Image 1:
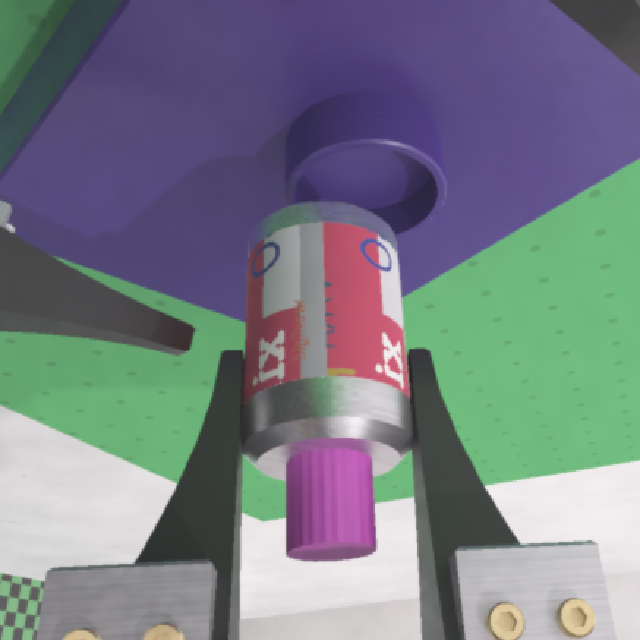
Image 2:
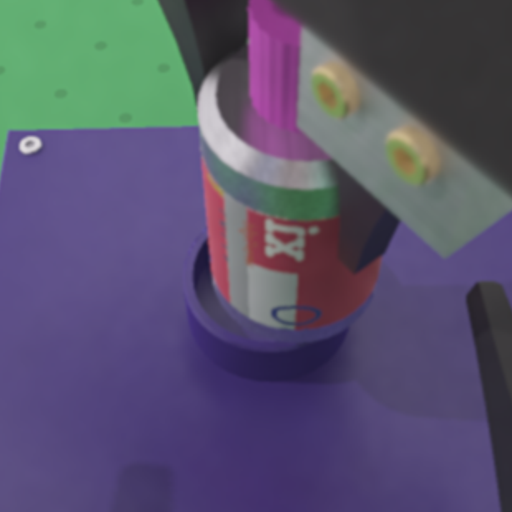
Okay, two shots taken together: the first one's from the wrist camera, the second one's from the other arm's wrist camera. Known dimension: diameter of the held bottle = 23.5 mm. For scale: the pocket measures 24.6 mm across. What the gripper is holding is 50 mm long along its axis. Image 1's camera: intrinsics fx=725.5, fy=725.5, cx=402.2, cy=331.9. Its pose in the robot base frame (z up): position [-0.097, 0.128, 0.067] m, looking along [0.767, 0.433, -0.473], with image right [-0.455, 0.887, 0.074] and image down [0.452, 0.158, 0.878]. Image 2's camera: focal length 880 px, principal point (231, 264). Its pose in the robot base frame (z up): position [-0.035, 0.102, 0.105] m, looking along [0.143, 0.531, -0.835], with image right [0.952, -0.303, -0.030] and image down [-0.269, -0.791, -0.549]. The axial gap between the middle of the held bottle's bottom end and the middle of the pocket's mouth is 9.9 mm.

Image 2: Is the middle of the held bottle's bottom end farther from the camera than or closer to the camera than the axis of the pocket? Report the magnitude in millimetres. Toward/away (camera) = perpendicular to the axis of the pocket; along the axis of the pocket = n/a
closer, 7.0 mm
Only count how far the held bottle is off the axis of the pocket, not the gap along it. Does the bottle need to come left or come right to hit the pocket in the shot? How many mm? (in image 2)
Left, 3.7 mm
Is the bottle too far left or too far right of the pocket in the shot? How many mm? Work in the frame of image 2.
Right, 3.7 mm
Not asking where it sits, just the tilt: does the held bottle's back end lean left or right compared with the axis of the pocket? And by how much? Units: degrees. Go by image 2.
0°
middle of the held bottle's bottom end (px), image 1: (323, 238)
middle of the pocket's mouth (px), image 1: (366, 198)
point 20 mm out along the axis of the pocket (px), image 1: (373, 297)
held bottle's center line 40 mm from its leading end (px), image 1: (329, 480)
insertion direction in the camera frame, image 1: [-0.07, -0.88, 0.47]
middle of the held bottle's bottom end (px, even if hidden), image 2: (294, 277)
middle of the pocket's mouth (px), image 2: (269, 273)
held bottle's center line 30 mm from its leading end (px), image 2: (301, 138)
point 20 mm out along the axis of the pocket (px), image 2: (270, 195)
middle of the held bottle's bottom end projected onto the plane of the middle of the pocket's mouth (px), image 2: (292, 311)
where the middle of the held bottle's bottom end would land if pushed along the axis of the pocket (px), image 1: (321, 190)
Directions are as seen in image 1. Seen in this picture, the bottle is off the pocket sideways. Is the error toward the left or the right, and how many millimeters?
Toward the left, 7.5 mm
